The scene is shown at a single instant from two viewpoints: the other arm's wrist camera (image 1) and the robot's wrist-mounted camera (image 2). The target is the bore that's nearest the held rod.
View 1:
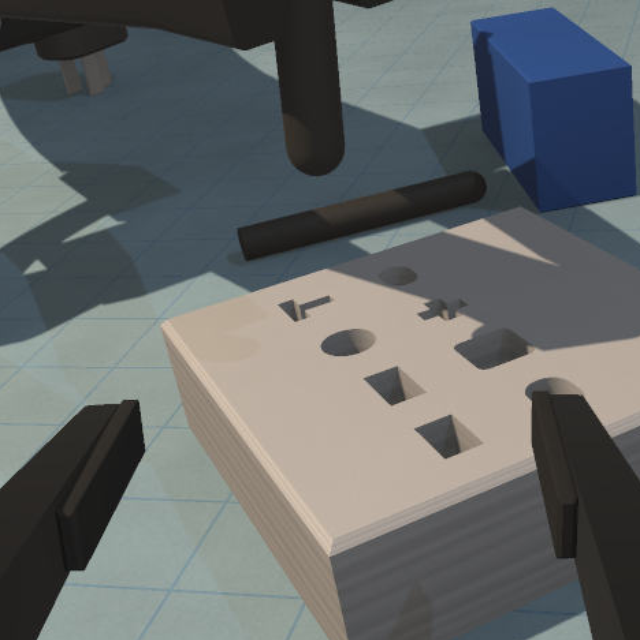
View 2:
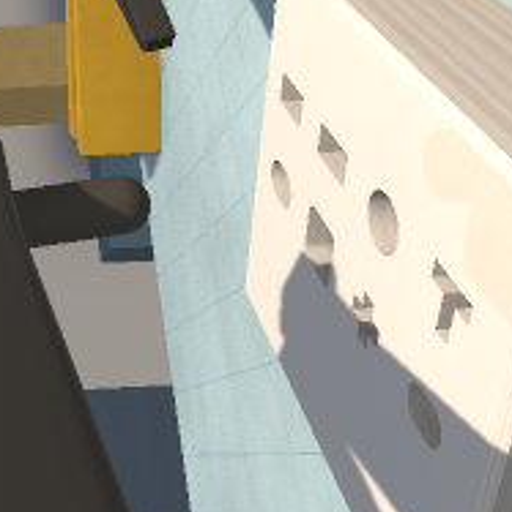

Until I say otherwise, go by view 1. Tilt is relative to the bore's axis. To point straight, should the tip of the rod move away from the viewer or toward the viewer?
away

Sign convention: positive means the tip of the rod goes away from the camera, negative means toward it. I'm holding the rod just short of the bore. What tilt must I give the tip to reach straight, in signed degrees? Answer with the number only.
3

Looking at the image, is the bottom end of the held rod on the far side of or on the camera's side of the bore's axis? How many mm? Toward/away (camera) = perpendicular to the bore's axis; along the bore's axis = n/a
6.0 mm to the camera's side

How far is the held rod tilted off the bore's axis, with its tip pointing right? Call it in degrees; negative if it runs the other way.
-5

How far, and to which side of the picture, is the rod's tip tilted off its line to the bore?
5° to the left

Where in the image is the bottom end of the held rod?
(318, 174)

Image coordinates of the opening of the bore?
(348, 342)

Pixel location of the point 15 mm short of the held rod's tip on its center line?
(308, 69)

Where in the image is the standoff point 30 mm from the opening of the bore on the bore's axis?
(315, 167)

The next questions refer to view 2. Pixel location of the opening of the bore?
(382, 222)

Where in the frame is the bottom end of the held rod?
(149, 200)

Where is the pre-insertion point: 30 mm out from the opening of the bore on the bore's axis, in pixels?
(165, 234)

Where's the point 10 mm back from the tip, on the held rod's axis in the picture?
(80, 210)

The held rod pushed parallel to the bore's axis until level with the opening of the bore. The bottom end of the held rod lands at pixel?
(366, 188)

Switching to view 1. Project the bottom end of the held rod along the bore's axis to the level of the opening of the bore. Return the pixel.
(353, 359)
